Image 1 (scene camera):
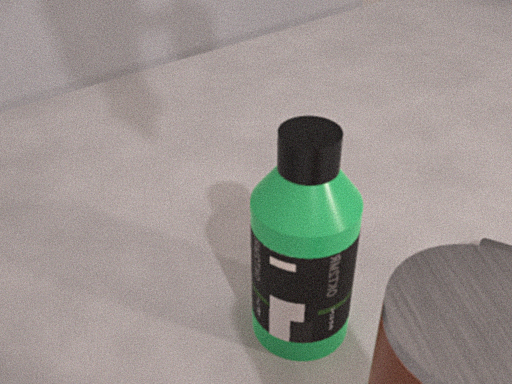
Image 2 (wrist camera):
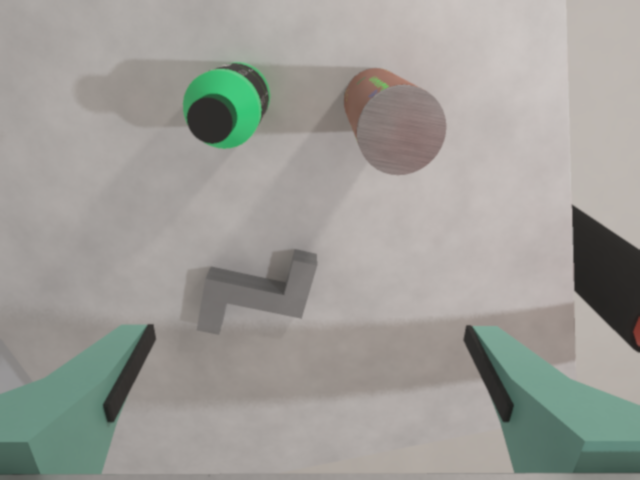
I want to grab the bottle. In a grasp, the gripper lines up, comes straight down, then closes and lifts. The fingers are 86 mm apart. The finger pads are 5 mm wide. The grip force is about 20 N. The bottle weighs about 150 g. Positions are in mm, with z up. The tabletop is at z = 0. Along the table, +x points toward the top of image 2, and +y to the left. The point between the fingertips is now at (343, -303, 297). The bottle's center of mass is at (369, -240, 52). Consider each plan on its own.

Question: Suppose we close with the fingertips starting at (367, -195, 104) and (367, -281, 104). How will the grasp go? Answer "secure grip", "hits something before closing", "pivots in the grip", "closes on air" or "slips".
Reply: secure grip

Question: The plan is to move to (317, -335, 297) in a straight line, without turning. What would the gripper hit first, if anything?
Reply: Nothing

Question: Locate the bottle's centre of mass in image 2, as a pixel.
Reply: (229, 103)

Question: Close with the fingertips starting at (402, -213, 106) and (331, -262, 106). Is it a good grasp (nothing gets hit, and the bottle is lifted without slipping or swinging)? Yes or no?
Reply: Yes

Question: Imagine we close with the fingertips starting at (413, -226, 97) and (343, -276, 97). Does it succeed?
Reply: No.

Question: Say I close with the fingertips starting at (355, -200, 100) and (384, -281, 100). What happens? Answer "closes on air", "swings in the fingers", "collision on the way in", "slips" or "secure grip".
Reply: secure grip

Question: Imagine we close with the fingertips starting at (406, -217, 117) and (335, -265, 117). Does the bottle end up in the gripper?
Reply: Yes

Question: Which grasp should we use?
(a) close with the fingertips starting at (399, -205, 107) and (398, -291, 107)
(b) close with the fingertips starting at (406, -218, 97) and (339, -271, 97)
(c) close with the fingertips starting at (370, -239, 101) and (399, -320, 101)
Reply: (b)

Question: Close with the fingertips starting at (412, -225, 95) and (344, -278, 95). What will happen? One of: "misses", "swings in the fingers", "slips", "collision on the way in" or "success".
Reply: slips
